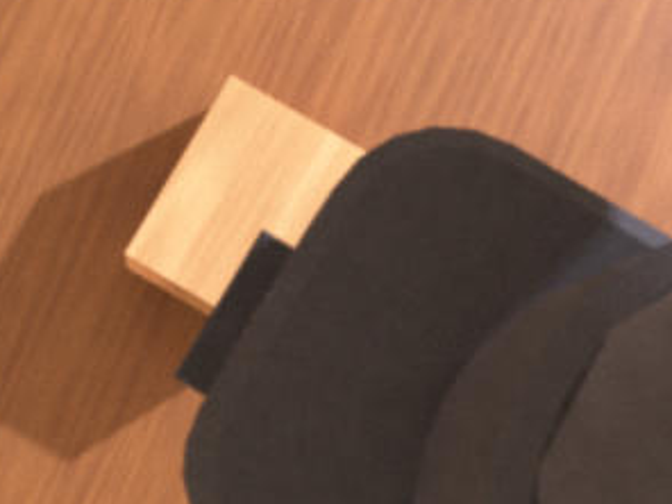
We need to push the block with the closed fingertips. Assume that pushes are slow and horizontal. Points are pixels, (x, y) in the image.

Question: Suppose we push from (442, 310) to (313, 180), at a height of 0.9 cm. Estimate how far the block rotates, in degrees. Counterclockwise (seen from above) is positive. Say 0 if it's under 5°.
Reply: 15
